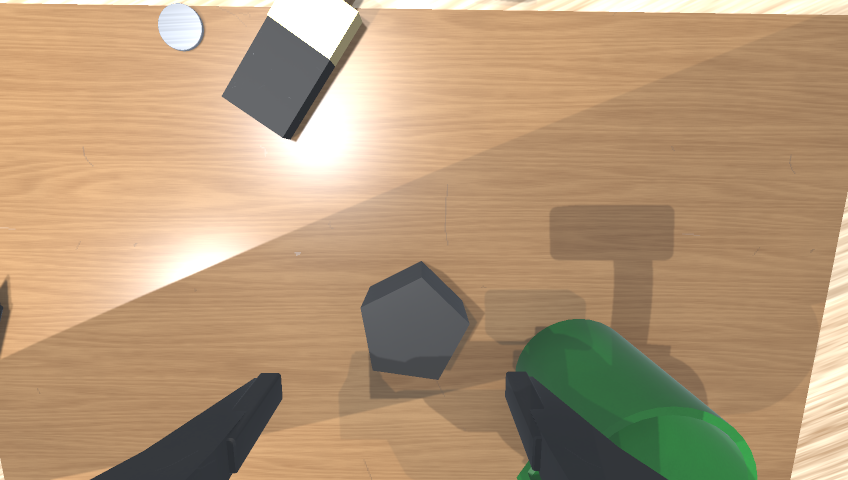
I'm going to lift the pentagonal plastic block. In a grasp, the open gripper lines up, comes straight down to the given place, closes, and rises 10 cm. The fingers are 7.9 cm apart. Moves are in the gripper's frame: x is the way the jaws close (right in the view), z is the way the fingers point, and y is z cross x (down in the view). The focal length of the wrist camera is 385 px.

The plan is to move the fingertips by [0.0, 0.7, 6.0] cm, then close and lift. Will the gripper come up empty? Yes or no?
No

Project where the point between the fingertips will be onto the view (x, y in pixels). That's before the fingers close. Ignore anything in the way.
[402, 333]
